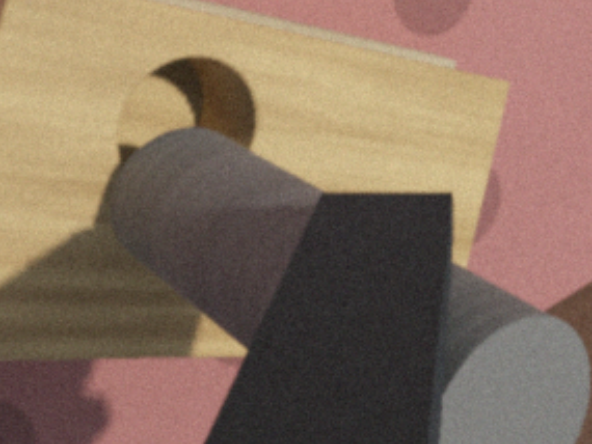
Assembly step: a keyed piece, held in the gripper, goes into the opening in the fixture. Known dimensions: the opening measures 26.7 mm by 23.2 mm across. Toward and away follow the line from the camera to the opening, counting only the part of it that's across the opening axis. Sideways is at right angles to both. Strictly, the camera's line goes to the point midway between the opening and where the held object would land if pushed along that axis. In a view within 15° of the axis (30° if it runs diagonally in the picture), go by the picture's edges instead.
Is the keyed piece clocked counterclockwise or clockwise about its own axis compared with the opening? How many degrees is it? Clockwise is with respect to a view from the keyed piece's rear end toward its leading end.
counterclockwise, 28 deg
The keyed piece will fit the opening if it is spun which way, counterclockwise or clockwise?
clockwise
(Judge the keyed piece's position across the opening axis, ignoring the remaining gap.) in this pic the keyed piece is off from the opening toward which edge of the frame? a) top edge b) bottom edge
b
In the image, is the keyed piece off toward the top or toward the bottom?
Bottom
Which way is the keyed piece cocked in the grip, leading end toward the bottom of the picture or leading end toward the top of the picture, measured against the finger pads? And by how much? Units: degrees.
down, 9 deg
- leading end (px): [181, 195]
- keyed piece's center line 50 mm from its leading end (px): [353, 311]
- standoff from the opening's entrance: 2.8 mm
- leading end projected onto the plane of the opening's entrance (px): [173, 191]
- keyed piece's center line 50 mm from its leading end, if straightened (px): [361, 289]
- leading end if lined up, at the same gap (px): [198, 132]
